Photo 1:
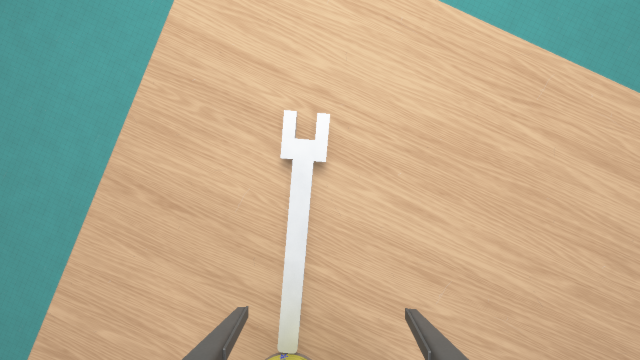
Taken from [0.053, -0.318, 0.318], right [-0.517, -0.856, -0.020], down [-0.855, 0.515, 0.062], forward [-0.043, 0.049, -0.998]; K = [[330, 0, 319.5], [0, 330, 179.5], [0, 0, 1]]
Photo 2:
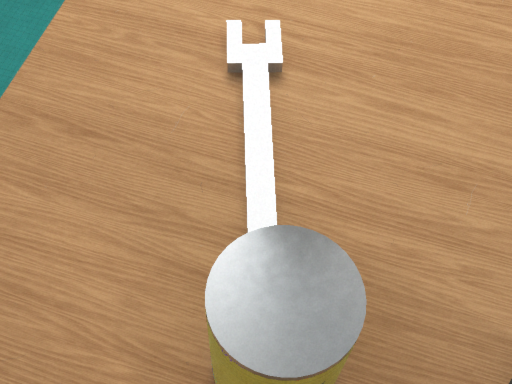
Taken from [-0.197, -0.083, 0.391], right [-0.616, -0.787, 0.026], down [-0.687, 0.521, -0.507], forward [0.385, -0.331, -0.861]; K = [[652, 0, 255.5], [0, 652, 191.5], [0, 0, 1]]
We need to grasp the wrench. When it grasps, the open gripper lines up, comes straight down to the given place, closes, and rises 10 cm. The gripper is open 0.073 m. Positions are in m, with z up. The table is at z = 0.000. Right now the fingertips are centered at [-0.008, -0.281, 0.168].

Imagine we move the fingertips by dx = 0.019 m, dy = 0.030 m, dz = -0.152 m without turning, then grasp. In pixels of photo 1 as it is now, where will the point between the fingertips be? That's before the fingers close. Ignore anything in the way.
[288, 236]

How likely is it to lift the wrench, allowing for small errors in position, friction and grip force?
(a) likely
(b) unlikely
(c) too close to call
b
